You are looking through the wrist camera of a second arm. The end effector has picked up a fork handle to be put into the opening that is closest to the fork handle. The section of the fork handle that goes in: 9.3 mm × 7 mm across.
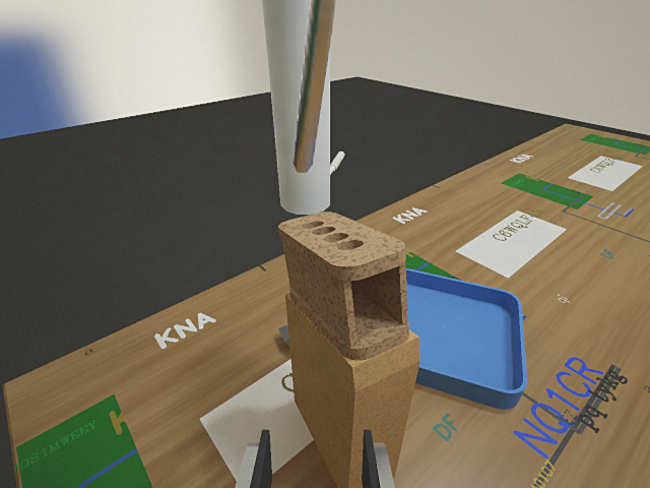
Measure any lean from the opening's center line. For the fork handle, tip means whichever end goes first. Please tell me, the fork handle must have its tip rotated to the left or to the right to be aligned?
To the right.
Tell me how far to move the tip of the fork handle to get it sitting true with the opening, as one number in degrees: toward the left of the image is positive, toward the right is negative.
-13°
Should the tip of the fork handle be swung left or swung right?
It should be swung right.
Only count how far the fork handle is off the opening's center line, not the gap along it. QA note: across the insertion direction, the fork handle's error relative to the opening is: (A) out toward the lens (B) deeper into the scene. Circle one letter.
B
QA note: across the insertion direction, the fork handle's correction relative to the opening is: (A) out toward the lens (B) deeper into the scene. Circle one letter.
A
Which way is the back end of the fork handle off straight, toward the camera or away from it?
Toward the camera, by 26°.
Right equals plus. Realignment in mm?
1.4 mm
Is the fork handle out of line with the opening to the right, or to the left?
left
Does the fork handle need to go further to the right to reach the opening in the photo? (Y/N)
Y
